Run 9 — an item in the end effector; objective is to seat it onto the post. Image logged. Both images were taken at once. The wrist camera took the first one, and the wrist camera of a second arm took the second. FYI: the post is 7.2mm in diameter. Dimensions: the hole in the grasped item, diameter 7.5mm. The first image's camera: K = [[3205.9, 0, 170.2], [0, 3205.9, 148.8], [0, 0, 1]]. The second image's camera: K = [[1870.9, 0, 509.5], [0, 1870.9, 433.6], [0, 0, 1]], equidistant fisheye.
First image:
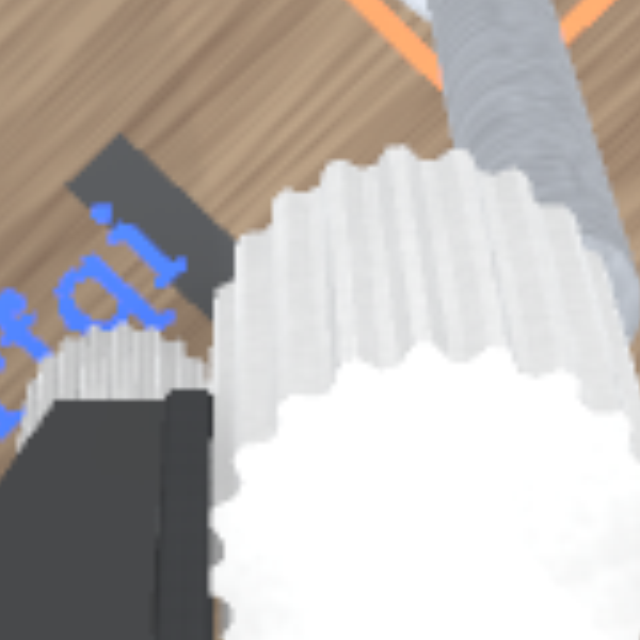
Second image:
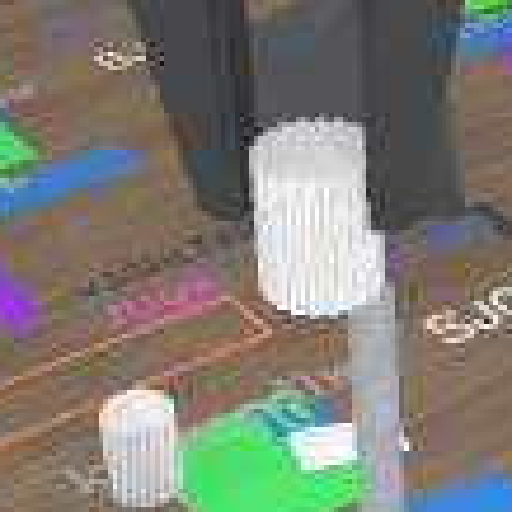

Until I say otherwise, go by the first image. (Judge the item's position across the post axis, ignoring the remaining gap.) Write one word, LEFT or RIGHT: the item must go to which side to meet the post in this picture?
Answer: RIGHT

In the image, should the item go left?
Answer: No

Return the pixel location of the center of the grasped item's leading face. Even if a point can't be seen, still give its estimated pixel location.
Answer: [413, 336]

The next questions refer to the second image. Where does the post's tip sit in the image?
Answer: [369, 285]

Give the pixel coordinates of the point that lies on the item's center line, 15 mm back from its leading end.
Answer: [316, 194]

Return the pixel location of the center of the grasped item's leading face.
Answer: [322, 282]

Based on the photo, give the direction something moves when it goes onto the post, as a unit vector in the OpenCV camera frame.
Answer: [0.00, 0.79, 0.61]

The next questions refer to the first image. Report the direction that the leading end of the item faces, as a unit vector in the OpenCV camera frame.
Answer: [0.02, -0.33, 0.94]

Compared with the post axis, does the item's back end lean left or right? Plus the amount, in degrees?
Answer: 0°

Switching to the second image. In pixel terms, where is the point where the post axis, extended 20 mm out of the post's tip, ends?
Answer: [363, 166]

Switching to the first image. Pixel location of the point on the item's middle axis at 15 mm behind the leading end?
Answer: [431, 479]

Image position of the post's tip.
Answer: [566, 317]

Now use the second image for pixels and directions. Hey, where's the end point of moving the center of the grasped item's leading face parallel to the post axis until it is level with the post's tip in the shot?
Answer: [322, 284]

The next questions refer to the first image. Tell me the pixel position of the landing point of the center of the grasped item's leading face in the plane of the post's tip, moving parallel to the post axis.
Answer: [412, 333]
